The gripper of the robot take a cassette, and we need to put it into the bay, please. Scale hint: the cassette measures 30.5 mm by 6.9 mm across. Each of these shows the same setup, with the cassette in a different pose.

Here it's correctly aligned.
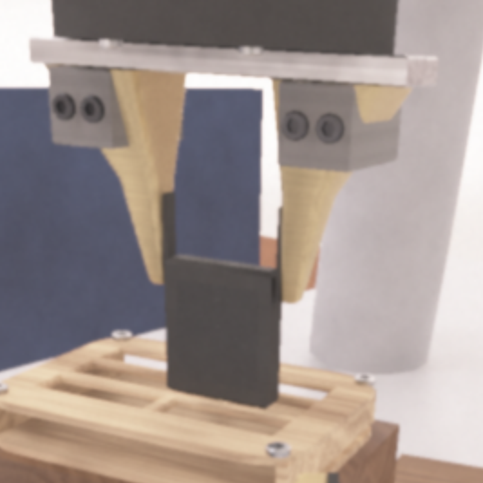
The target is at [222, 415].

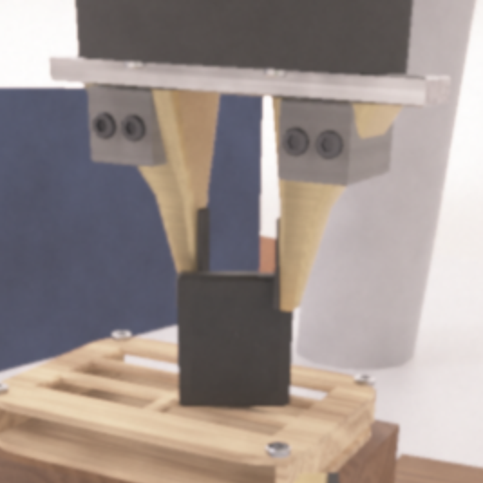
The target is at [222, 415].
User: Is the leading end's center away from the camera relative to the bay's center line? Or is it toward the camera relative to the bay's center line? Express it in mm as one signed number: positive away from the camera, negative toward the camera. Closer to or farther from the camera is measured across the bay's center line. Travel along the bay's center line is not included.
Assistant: 5.7
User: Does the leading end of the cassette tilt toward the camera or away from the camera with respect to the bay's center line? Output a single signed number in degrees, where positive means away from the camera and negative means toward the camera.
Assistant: 0
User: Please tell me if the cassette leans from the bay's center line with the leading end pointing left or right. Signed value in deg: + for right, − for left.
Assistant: 0
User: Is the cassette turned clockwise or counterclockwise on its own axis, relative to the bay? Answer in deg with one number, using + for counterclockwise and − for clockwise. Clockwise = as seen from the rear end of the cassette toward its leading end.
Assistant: 32
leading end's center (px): [233, 404]

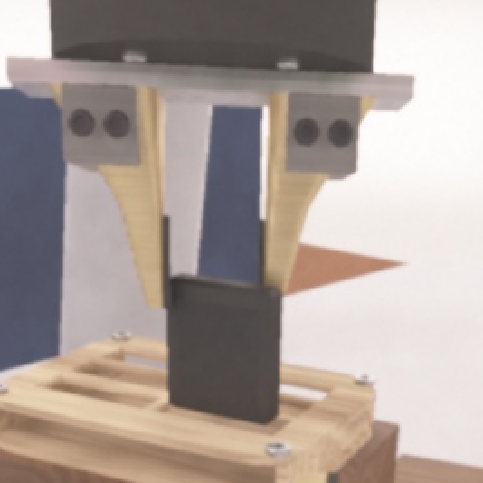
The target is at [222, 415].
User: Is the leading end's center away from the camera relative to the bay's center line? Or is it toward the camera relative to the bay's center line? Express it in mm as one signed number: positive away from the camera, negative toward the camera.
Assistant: 0.9
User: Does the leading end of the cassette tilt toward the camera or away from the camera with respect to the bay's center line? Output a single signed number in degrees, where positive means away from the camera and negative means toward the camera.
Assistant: 0
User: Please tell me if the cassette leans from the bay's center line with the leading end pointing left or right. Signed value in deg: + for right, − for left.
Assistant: 0
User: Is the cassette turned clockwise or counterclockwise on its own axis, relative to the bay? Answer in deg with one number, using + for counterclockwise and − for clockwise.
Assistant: 0
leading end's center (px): [222, 414]

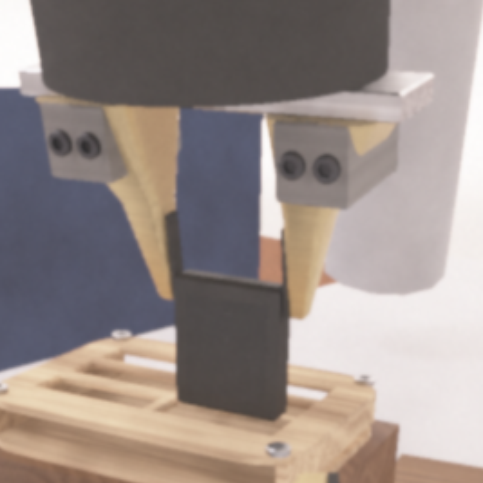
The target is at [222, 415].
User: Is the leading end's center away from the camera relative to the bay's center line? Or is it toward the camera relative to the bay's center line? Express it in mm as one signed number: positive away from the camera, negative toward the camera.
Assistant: 2.0
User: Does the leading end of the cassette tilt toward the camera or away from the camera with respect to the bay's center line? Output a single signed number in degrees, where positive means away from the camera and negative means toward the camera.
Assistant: 0
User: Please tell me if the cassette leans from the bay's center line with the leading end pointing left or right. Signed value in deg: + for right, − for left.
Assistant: 0
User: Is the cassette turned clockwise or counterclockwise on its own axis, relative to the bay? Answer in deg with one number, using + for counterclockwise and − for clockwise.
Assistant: 0
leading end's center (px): [230, 410]

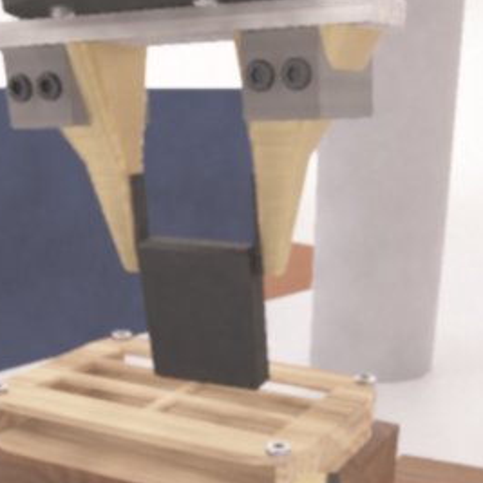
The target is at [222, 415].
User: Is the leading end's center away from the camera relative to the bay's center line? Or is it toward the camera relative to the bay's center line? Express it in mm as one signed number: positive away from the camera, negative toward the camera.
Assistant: -6.7
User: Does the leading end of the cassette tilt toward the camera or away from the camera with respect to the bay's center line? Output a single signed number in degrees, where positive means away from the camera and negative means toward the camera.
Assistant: 5
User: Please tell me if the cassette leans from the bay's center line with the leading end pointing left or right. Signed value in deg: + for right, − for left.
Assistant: 5
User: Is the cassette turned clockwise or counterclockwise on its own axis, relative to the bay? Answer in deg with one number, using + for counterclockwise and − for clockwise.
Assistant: 1
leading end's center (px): [211, 381]
